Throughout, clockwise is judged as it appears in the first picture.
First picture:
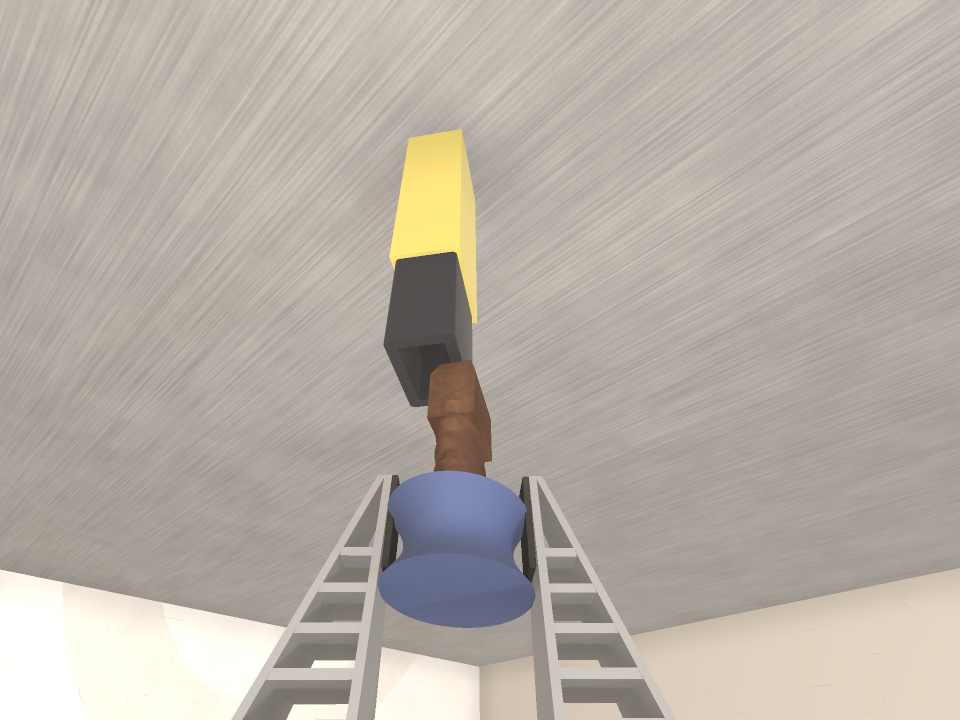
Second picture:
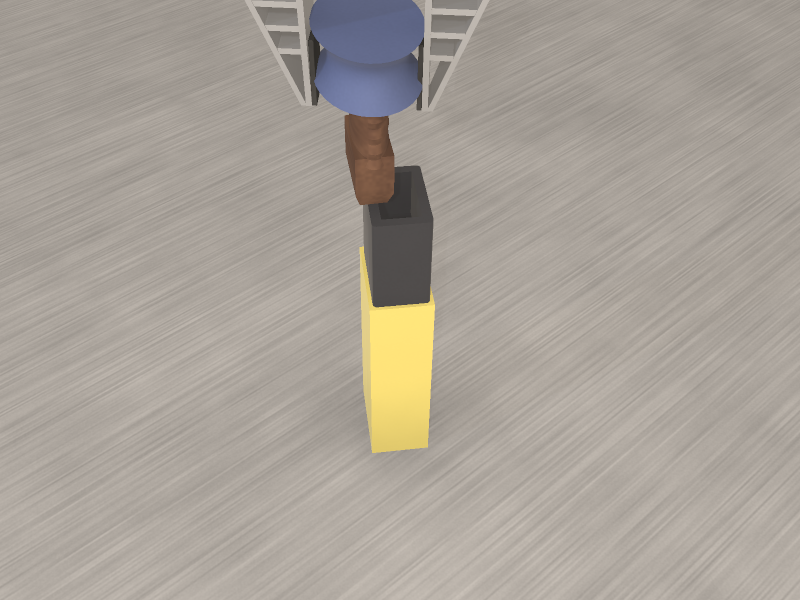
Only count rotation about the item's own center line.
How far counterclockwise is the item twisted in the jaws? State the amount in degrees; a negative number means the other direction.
14
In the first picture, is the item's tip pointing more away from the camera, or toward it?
Away
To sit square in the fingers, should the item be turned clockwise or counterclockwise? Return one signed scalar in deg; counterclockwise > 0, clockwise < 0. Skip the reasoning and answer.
-14
